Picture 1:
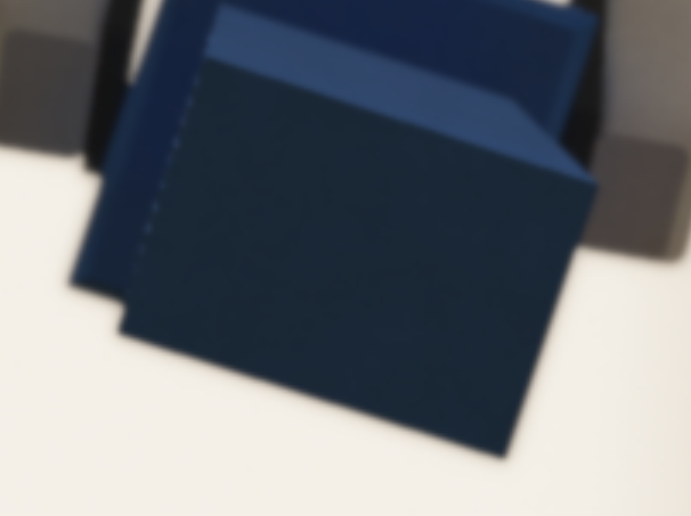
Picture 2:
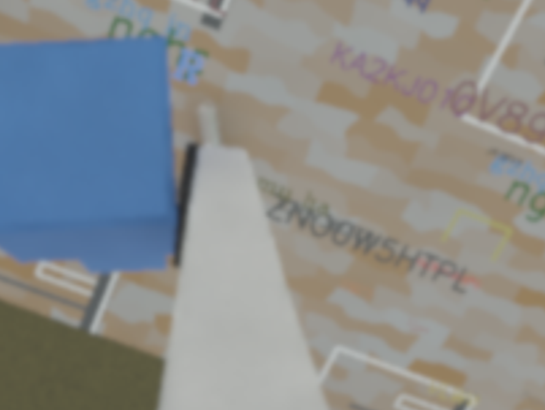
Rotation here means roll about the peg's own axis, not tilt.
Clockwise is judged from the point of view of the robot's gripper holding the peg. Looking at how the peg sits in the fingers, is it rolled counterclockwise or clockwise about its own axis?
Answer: counterclockwise

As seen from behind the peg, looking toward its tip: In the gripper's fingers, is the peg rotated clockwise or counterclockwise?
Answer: counterclockwise

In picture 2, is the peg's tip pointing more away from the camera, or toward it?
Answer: away

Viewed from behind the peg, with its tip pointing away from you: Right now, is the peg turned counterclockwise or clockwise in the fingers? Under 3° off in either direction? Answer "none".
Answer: counterclockwise
